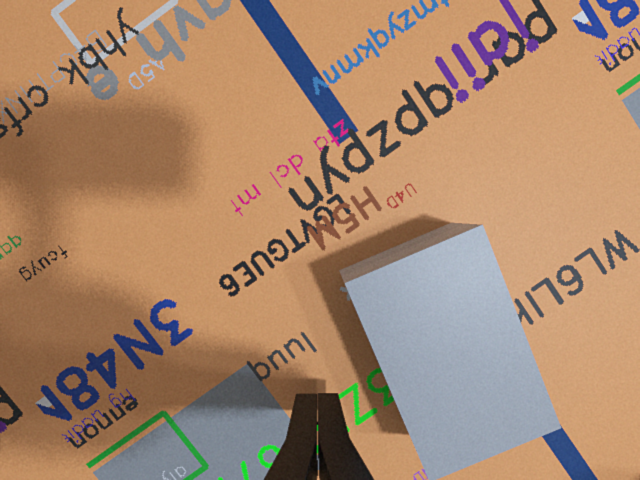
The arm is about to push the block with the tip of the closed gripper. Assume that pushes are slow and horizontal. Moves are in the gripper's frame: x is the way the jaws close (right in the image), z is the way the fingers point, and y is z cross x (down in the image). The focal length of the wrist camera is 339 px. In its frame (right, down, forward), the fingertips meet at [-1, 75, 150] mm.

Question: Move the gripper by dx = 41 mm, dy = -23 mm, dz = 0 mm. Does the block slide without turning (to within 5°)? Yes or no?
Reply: Yes

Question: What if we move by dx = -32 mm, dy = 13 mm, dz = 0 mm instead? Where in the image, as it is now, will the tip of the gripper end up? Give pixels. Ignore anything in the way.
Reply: [246, 437]

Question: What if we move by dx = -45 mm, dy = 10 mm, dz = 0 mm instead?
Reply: [217, 432]

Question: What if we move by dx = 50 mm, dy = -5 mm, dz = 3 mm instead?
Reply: [427, 393]
